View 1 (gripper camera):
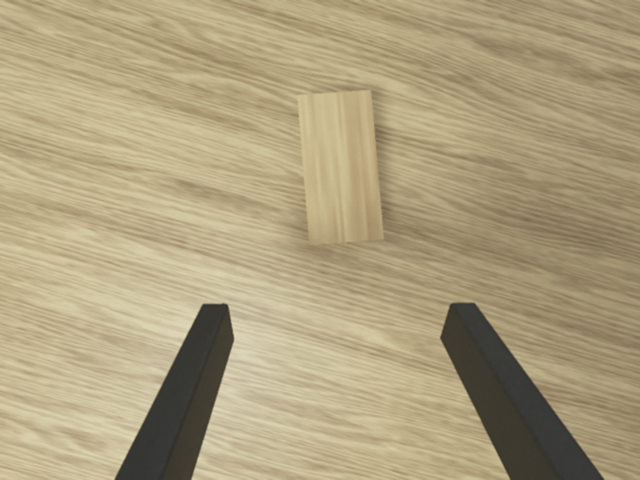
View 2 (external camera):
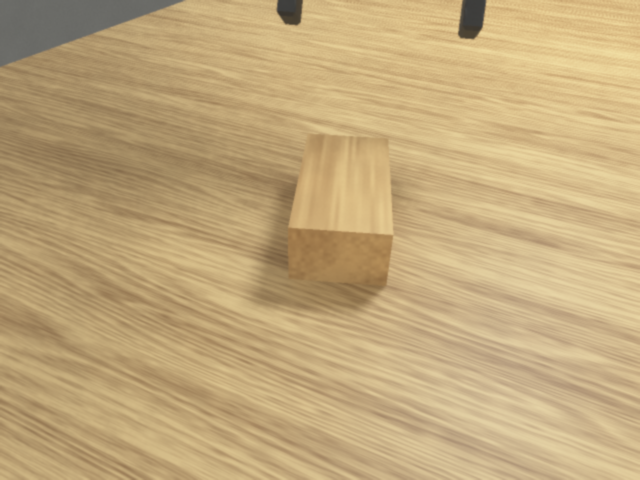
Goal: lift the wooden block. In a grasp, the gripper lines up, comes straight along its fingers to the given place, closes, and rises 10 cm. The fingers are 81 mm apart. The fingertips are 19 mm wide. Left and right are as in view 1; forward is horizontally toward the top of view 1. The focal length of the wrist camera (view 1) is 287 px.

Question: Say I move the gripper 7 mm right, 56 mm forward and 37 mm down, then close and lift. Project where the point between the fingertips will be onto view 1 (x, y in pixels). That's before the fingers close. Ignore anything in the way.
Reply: (346, 193)

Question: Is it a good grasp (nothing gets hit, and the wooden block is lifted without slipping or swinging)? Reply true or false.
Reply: false

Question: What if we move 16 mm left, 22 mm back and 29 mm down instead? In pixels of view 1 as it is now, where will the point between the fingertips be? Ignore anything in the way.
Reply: (299, 350)

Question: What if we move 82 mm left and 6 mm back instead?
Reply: (121, 336)

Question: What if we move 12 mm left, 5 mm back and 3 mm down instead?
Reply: (308, 330)

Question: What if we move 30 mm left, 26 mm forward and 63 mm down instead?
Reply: (279, 250)

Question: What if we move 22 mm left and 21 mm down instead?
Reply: (286, 307)

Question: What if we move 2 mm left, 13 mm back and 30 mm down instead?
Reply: (329, 330)

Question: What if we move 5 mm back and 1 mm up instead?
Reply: (339, 332)

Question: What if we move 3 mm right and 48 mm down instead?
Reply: (335, 297)
